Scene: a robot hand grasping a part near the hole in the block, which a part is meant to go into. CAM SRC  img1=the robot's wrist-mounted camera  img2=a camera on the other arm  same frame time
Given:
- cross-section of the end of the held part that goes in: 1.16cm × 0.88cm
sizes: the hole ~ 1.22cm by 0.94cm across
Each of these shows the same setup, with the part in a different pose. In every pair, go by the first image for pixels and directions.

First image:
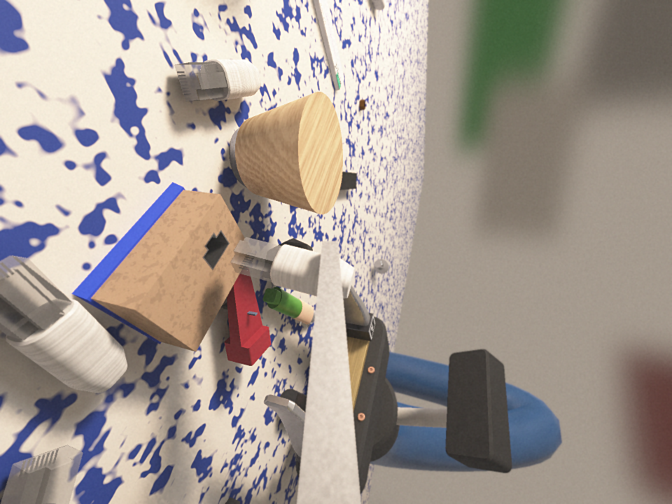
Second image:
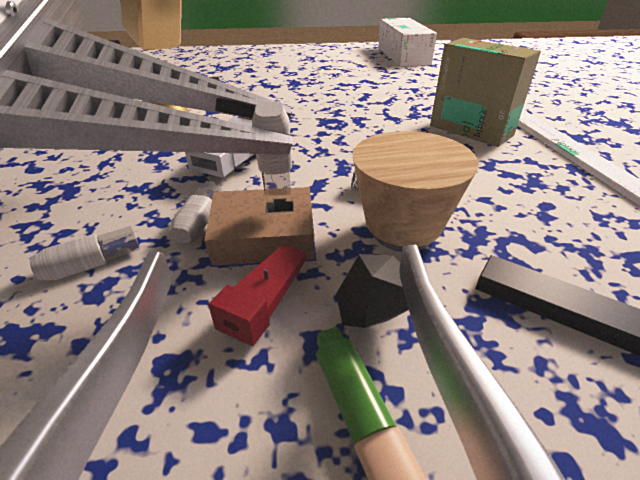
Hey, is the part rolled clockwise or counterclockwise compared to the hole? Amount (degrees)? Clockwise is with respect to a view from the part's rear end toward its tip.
0 deg
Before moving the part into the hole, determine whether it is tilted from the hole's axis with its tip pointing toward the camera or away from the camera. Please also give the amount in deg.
toward, 7 deg
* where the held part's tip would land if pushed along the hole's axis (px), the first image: (217, 250)

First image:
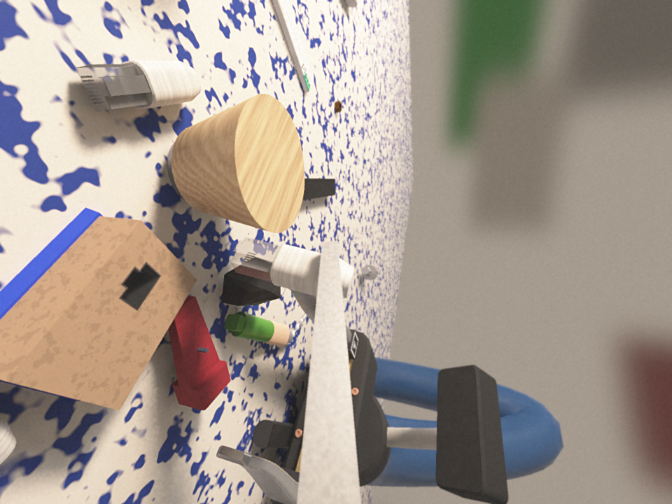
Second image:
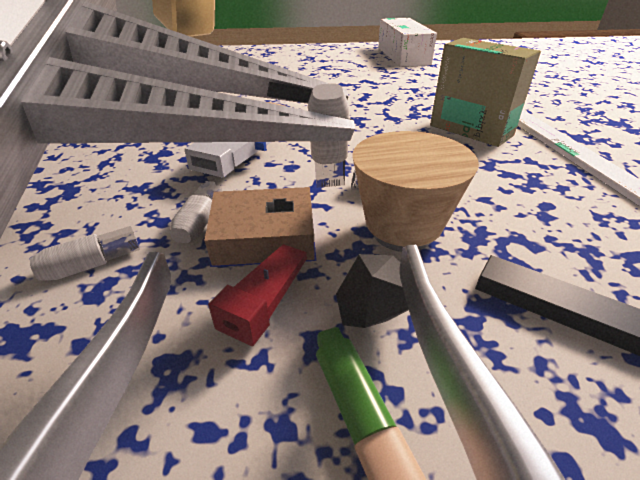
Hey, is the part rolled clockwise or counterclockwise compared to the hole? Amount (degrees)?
0 deg
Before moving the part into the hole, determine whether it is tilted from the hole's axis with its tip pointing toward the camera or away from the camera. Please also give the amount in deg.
toward, 6 deg
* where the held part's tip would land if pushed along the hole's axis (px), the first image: (193, 248)
